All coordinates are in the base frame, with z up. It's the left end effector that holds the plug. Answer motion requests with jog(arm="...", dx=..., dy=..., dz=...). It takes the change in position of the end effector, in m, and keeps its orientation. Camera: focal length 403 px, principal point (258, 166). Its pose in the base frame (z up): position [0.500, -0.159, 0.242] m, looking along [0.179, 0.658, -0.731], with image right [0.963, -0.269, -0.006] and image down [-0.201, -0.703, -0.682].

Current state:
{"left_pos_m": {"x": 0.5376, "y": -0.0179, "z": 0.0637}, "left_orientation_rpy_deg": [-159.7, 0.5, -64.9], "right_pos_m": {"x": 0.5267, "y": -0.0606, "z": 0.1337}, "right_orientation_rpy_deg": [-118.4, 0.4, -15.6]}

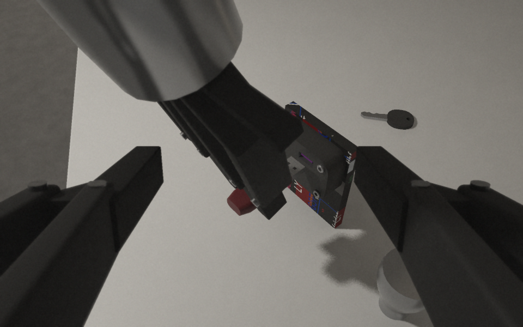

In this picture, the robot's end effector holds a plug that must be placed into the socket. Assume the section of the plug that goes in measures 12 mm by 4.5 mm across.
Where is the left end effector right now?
{"x": 0.5376, "y": -0.0179, "z": 0.0637}
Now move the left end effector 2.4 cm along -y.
jog(arm="left", dx=0.0000, dy=-0.0240, dz=0.0000)
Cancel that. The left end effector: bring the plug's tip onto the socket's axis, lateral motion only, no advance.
jog(arm="left", dx=0.0000, dy=0.0000, dz=-0.0008)
